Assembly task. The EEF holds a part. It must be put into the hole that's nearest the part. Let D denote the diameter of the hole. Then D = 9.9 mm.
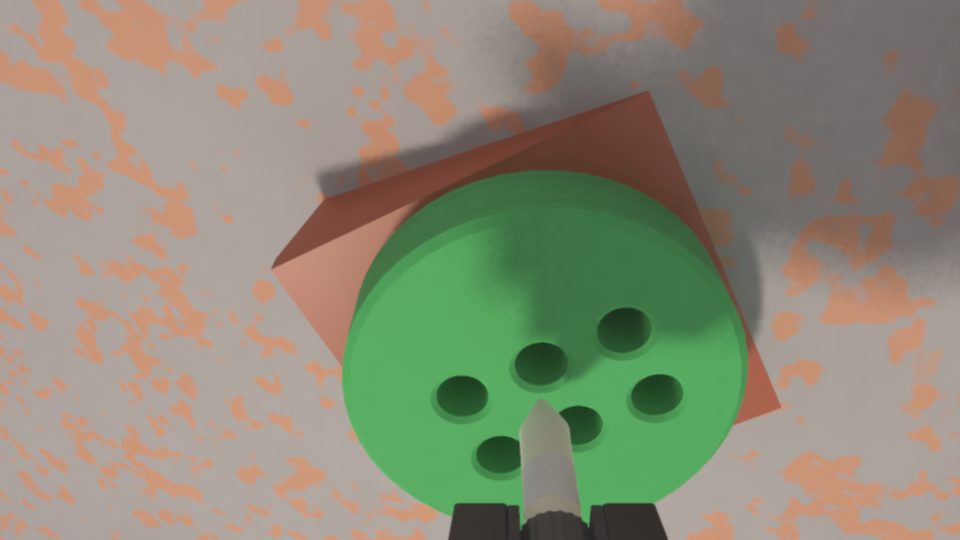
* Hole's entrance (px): (541, 367)
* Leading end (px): (541, 403)
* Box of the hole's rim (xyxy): [514, 345, 568, 388]
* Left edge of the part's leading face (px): (535, 404)
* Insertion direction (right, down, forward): [0.00, -0.50, 0.86]
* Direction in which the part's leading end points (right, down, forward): [0.00, -0.50, 0.86]
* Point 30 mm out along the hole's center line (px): (553, 485)
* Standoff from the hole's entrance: 4.9 mm
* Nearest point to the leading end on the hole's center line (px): (543, 384)
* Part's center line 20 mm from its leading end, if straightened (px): (549, 482)
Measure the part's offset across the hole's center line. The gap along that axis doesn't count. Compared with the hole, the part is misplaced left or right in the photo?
Left
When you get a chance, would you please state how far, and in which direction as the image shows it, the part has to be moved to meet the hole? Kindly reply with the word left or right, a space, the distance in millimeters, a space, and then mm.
right 0.7 mm
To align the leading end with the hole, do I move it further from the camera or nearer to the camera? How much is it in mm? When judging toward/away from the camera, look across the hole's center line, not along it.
4.4 mm nearer
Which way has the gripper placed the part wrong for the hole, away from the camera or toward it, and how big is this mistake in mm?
Away from the camera, 4.4 mm.
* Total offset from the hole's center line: 4.4 mm
